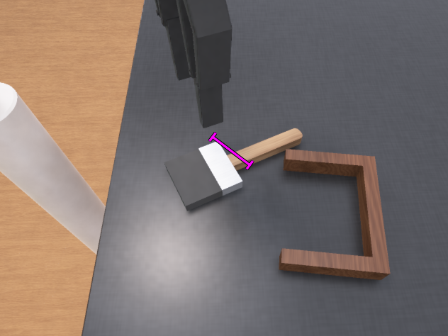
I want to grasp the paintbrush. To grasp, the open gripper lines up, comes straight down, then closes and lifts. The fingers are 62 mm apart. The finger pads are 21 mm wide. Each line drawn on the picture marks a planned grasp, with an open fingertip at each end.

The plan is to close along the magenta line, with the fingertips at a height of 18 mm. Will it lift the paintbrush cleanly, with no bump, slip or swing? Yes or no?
No
